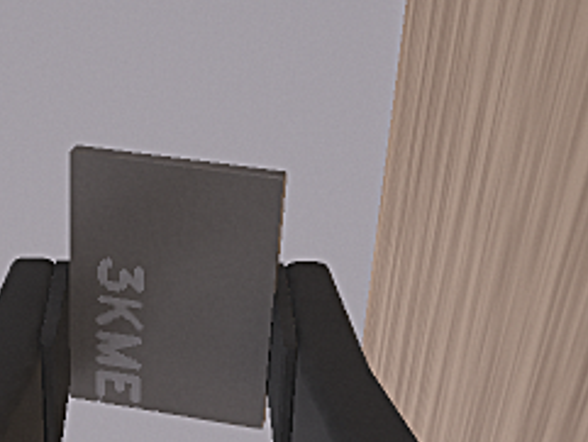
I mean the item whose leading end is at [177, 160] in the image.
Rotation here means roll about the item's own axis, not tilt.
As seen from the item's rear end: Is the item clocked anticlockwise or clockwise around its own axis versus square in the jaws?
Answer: Anticlockwise
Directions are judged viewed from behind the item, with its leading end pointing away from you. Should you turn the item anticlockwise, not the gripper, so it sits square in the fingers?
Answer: No
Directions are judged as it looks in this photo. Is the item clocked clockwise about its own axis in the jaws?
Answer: Yes
